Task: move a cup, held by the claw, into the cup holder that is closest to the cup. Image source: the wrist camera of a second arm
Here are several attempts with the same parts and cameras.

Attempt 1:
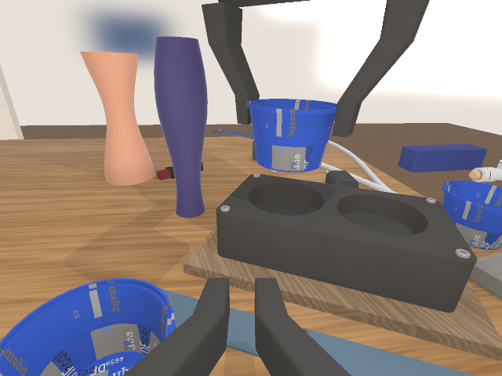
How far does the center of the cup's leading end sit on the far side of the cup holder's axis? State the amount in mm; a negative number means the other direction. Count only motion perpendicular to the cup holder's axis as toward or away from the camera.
0.0
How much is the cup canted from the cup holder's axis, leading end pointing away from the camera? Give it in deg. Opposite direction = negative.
0
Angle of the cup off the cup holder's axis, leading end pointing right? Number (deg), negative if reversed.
0
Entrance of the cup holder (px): [285, 196]
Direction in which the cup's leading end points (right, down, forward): [-0.02, 0.92, 0.40]

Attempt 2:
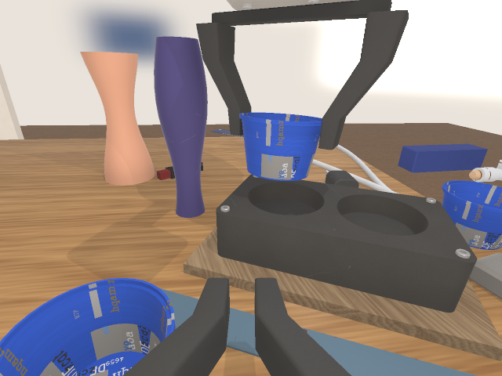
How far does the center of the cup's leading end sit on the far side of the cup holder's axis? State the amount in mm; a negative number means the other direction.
+3.9
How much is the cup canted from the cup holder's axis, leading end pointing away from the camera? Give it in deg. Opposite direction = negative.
-4
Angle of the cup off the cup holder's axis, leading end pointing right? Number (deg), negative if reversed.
-2
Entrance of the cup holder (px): [285, 196]
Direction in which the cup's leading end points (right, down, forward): [-0.06, 0.94, 0.34]

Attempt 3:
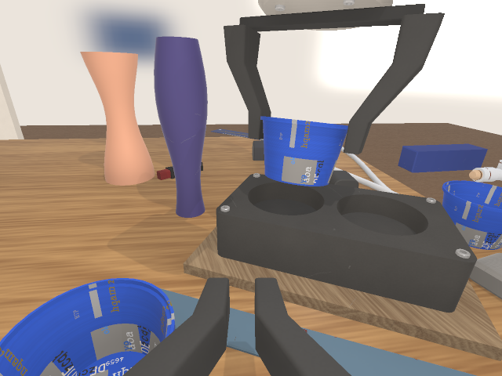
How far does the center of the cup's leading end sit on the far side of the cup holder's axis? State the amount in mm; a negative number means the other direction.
-2.8
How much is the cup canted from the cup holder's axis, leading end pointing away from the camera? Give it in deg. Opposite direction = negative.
-10
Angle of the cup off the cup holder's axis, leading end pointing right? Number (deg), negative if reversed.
-3
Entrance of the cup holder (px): [285, 196]
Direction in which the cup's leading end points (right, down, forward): [-0.11, 0.96, 0.25]

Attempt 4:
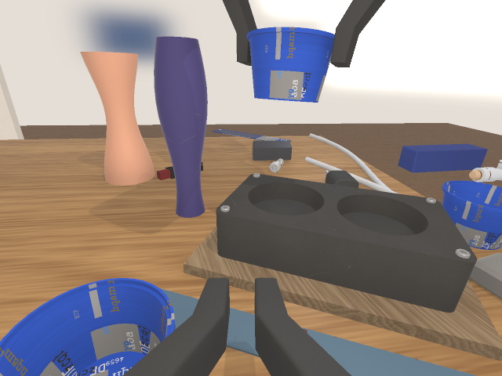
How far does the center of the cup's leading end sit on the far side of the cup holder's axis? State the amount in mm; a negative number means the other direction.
+15.6
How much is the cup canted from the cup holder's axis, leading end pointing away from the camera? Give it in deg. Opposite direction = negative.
-5
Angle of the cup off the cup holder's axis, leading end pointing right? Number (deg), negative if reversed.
-2
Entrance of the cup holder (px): [285, 196]
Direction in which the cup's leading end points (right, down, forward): [-0.07, 0.94, 0.32]

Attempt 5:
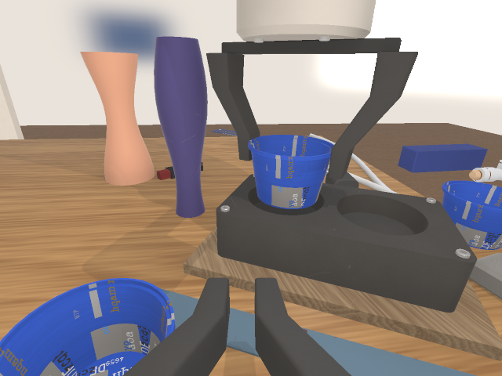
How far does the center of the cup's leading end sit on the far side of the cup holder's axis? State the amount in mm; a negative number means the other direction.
+2.2
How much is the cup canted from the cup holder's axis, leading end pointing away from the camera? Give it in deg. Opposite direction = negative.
0
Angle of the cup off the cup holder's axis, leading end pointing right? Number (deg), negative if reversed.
0
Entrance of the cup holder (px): [285, 196]
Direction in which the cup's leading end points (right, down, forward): [-0.02, 0.92, 0.40]

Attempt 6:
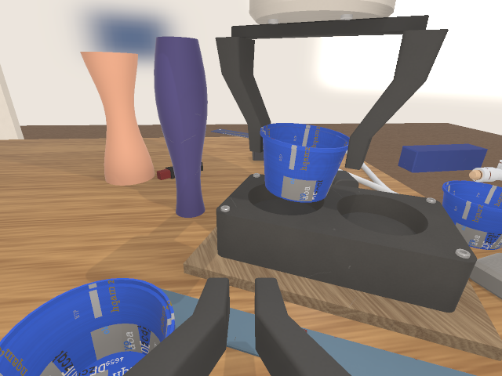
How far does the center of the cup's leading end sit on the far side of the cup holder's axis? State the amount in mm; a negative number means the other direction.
-1.4
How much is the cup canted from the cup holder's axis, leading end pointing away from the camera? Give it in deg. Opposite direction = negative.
+2
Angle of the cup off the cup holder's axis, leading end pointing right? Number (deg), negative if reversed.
-4
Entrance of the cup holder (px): [285, 196]
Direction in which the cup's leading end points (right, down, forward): [-0.09, 0.89, 0.44]

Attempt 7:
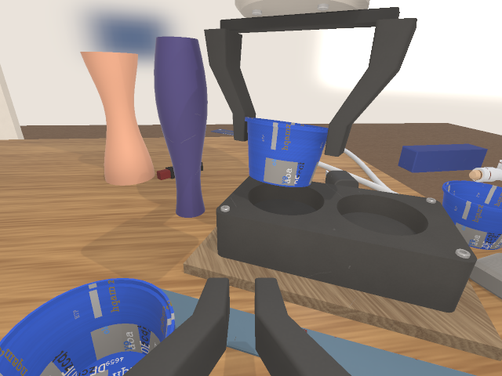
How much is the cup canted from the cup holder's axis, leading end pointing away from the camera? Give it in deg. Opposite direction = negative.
-8
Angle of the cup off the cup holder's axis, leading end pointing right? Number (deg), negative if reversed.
-5
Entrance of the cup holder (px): [285, 196]
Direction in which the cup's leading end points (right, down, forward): [-0.13, 0.95, 0.27]

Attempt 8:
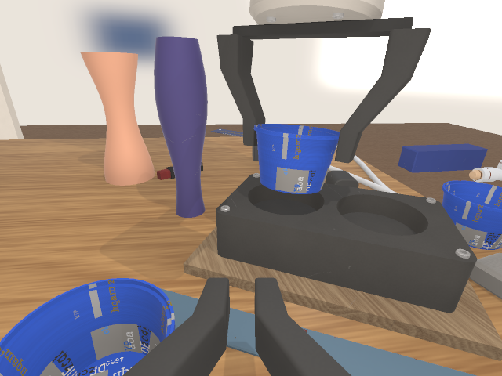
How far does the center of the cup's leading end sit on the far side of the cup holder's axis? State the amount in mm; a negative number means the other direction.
+0.7
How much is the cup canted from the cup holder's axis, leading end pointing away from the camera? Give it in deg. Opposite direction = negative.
-5
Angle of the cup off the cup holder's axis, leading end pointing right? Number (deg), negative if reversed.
-2
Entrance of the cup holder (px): [285, 196]
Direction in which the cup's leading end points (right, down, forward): [-0.08, 0.94, 0.32]
